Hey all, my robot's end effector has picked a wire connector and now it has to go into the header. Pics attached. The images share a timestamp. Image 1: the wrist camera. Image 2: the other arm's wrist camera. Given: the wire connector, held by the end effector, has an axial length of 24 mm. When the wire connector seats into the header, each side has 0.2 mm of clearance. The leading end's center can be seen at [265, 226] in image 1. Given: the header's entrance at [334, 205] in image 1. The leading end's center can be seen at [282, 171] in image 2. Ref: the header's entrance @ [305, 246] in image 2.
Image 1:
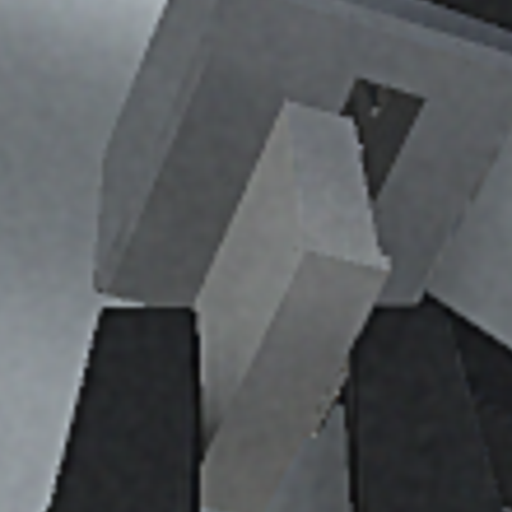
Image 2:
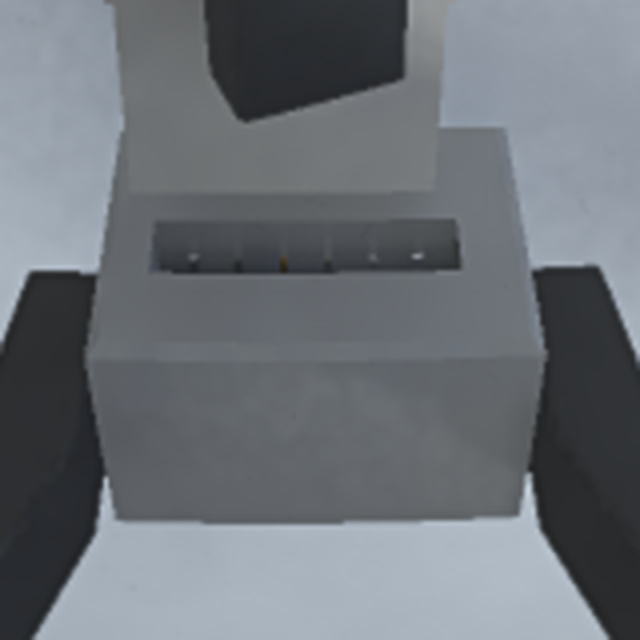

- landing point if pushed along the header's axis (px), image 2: [282, 200]
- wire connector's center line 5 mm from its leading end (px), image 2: [281, 131]
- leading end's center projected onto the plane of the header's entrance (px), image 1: [263, 203]
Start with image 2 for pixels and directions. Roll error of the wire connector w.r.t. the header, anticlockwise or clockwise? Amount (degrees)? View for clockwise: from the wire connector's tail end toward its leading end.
anticlockwise, 1°
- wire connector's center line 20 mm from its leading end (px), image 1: [278, 361]
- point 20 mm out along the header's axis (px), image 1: [350, 335]
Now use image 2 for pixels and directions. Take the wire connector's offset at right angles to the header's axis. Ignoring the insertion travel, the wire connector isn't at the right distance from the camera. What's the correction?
Bring it closer to the camera.
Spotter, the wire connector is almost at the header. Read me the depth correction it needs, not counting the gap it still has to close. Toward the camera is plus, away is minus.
+6.5 mm
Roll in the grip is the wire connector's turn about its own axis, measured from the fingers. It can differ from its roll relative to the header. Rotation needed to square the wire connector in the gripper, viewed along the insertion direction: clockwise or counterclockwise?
Counterclockwise
